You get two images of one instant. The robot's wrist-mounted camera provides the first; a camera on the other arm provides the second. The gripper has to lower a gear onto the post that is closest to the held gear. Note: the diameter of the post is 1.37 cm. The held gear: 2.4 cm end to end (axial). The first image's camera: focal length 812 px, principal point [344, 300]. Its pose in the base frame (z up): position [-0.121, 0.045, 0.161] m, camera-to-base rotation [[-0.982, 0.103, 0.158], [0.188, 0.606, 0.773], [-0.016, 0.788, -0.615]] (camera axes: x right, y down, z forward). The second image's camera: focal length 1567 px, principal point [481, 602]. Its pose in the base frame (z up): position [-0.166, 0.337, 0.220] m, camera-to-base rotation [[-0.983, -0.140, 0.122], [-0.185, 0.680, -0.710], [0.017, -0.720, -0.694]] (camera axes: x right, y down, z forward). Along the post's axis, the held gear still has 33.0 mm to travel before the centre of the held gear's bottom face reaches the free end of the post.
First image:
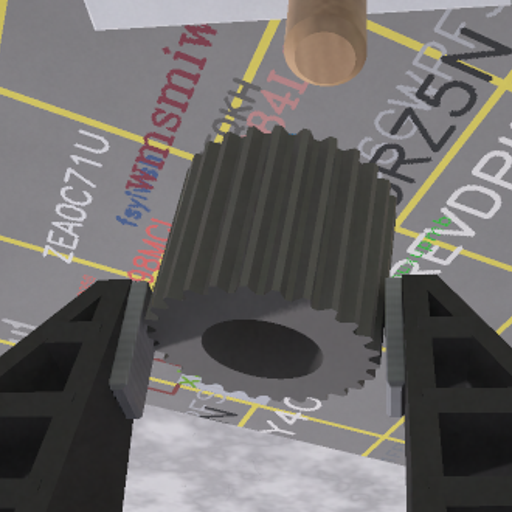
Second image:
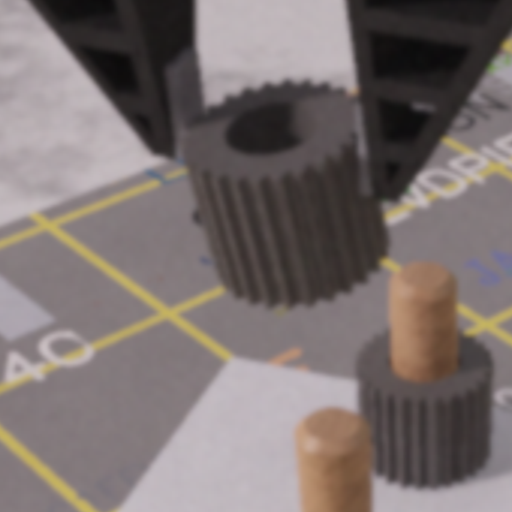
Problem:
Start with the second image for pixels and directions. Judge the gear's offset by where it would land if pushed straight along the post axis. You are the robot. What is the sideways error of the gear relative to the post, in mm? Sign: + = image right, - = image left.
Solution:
-3 mm
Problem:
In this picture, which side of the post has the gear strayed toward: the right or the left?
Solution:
It has strayed toward the left.
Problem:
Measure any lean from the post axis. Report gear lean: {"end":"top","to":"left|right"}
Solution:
{"end":"top","to":"left"}
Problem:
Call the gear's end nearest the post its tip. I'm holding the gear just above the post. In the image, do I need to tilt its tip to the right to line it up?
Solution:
No
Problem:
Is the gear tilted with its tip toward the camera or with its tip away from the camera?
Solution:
It's tilted 3° with its tip away from the camera.
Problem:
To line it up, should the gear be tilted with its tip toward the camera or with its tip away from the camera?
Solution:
Tilt it 3° with its tip toward the camera.
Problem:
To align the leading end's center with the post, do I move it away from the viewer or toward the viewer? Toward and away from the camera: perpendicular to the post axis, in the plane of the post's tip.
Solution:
toward
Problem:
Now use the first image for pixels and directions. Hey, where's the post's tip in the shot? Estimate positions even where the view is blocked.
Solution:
[325, 58]
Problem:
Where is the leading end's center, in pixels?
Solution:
[291, 200]
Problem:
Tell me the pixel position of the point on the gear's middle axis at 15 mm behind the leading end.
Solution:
[273, 292]
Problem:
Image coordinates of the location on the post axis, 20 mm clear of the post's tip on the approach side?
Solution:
[321, 140]
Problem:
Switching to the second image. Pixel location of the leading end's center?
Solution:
[303, 255]
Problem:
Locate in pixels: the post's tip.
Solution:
[331, 423]
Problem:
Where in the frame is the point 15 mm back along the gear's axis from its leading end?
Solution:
[284, 176]
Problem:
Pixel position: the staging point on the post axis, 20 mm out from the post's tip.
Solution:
[325, 329]
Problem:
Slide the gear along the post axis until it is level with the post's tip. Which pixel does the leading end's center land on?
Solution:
[315, 416]
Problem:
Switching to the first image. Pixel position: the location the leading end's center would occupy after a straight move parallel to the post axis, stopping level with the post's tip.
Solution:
[302, 55]
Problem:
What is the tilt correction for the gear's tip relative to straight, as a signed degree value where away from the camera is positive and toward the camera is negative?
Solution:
+7°
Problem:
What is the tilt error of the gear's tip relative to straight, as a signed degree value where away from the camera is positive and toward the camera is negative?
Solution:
-7°
